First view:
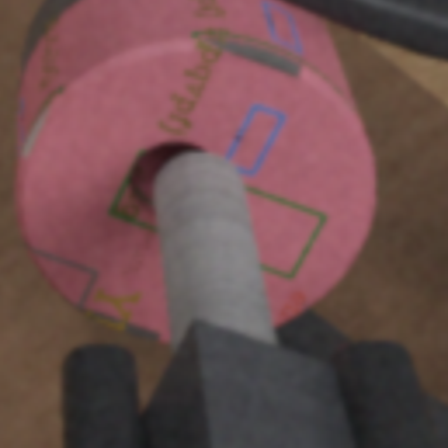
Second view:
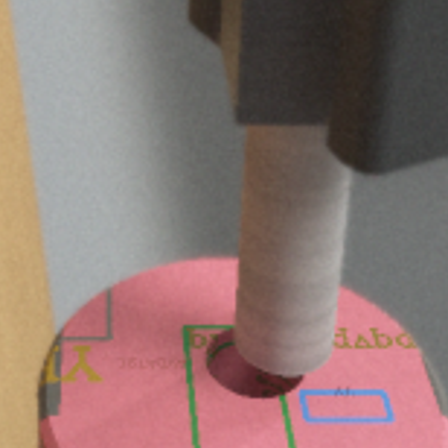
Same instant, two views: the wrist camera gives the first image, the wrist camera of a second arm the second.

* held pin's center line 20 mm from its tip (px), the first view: [217, 303]
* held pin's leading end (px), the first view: [199, 190]
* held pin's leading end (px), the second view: [283, 339]
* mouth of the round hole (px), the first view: [174, 179]
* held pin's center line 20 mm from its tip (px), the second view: [294, 194]
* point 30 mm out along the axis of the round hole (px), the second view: [270, 144]
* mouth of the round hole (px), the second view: [255, 360]
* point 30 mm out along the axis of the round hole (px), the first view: [198, 352]
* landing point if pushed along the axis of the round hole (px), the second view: [280, 371]
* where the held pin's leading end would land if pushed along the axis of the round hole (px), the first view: [195, 167]

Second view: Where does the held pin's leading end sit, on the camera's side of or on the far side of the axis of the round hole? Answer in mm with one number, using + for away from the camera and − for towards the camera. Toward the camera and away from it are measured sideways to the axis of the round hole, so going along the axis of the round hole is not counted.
-1

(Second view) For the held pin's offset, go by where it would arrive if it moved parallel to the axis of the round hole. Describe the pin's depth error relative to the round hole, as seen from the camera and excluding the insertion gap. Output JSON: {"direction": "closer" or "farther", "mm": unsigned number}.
{"direction": "closer", "mm": 1}

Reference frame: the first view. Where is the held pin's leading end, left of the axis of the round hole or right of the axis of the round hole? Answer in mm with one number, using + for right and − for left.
3
